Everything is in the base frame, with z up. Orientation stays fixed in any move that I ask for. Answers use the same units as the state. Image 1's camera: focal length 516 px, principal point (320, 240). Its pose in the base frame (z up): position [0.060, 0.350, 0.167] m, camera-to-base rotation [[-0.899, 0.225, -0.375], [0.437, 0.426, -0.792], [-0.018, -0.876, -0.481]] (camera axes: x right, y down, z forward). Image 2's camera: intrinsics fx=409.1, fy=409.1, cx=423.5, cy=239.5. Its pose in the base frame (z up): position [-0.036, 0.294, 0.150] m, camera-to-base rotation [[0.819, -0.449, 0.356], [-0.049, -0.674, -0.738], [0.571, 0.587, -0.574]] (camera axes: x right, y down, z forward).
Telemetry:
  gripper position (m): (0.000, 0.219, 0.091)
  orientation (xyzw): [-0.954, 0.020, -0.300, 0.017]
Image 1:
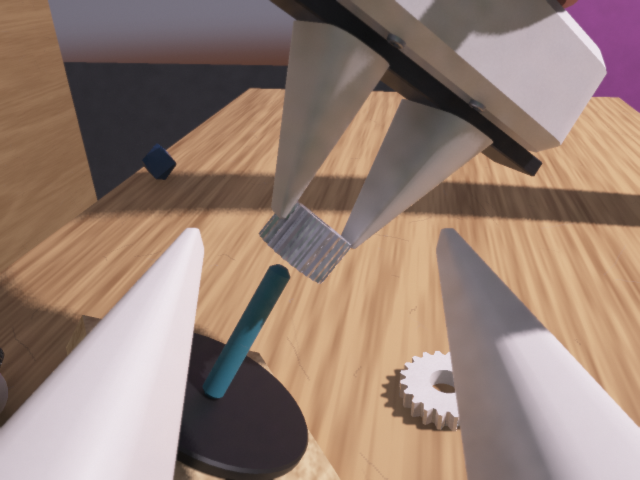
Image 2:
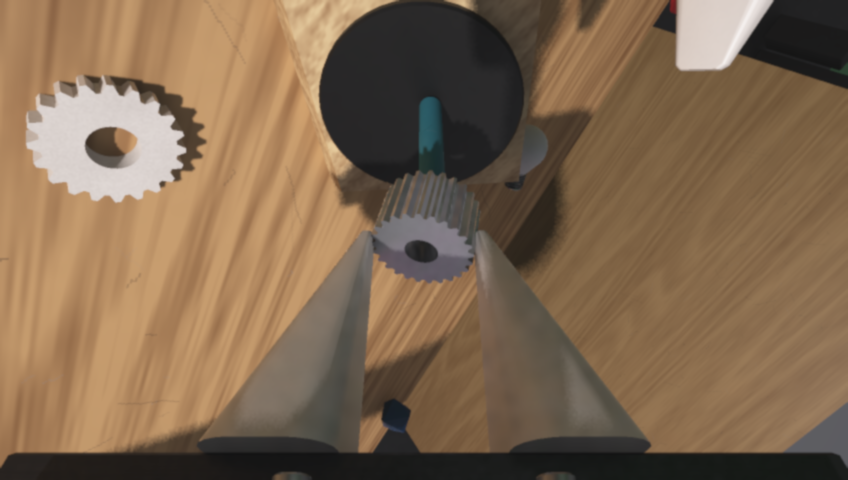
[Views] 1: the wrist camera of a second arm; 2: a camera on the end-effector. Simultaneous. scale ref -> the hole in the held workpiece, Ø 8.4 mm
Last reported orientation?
[-0.954, 0.020, -0.300, 0.017]

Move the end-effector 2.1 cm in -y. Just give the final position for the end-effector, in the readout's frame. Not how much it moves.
(0.000, 0.198, 0.091)

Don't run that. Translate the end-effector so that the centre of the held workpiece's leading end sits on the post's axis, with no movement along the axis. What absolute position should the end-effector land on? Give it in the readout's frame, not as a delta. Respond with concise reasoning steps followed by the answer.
Now at (0.000, 0.219, 0.091)
Move by (0.000, -0.001, 0.000)
x: 0.000 + 0.000 = 0.000
y: 0.219 - 0.001 = 0.218
z: 0.091 + 0.000 = 0.091
=> (0.000, 0.218, 0.091)
